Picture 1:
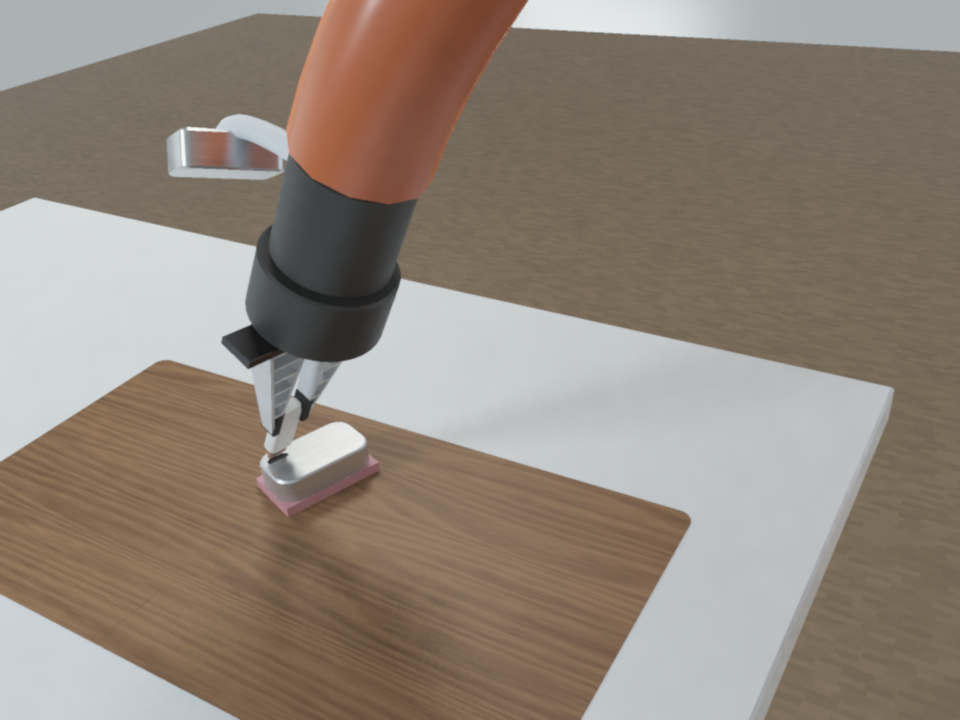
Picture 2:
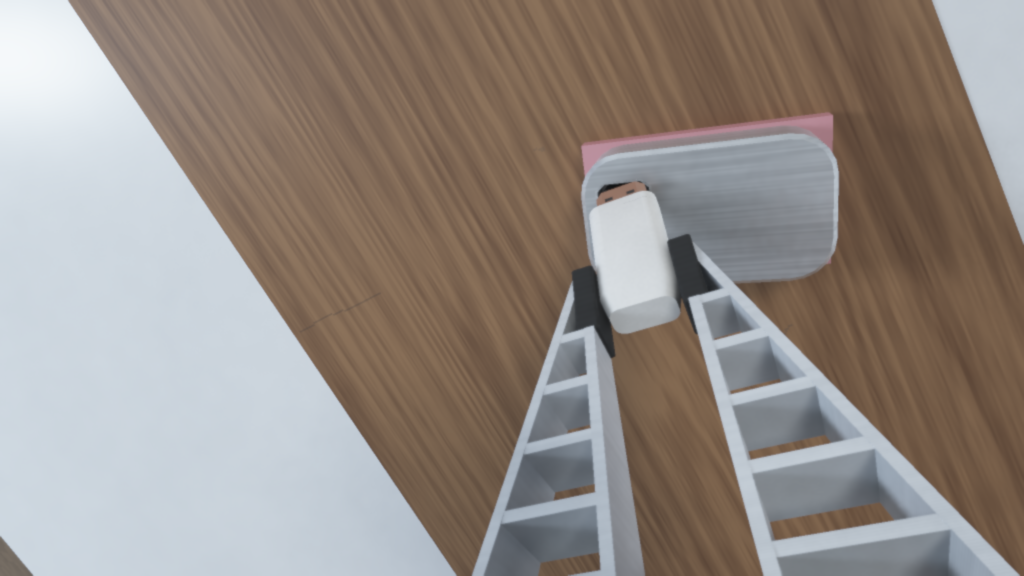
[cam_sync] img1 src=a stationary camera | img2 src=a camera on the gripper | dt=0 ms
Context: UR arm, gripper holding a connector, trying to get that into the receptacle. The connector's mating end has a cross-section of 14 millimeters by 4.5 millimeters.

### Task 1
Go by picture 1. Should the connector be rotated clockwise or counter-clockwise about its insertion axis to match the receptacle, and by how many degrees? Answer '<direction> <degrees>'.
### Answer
clockwise 12

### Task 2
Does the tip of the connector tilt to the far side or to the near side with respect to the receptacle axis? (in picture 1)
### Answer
Far side

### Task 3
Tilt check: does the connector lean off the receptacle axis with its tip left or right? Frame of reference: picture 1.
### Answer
Left

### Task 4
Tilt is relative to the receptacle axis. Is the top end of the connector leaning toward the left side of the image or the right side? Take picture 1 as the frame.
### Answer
Right side

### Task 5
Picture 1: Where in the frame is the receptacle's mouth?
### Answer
(277, 457)

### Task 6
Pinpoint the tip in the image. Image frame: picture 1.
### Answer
(275, 452)

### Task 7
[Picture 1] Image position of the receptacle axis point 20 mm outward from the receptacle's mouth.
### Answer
(271, 433)

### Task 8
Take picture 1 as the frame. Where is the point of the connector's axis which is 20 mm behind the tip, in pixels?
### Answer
(281, 433)

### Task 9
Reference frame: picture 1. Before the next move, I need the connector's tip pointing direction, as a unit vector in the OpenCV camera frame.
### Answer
[-0.32, 0.69, 0.65]

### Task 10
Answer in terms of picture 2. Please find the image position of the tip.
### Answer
(620, 192)

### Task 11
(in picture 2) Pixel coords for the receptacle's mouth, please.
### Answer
(623, 191)

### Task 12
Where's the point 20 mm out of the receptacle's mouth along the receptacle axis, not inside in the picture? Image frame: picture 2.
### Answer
(614, 209)

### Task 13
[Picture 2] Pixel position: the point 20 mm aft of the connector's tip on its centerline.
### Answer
(629, 237)

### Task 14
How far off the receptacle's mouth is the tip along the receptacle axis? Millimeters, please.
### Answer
4 mm

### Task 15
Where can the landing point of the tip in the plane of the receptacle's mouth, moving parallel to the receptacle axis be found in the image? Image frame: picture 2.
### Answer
(621, 189)

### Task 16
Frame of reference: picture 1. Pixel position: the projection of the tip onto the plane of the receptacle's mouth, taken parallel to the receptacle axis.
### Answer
(276, 457)

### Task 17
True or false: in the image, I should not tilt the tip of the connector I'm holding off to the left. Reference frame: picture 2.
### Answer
True

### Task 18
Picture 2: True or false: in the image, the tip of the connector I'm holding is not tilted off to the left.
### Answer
False

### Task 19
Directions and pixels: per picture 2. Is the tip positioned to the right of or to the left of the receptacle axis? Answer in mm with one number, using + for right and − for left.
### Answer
0

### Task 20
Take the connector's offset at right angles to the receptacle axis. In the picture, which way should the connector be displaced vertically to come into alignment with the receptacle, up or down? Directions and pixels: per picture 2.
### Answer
Down

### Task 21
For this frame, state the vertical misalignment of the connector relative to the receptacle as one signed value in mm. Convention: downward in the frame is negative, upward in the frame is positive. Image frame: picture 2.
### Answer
+1 mm
